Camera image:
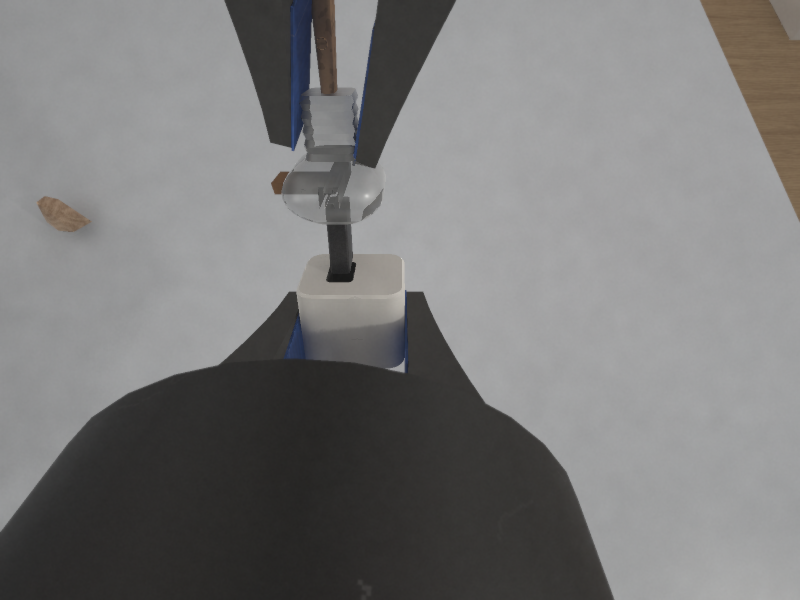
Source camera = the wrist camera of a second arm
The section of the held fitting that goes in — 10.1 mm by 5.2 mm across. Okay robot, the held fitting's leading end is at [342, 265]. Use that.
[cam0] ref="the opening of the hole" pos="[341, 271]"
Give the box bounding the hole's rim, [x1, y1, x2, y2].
[327, 262, 355, 282]
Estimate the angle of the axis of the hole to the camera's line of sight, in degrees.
63°
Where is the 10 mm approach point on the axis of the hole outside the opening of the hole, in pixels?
[339, 237]
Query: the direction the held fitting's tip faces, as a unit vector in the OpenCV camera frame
[0.00, 0.85, 0.52]
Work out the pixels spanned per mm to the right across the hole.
3.7
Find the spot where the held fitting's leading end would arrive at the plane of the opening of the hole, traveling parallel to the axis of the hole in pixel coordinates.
[342, 266]
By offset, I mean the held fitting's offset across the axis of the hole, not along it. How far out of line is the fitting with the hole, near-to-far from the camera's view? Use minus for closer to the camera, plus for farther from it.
+3.3 mm
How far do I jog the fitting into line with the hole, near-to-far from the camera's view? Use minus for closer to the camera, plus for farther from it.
-3.3 mm
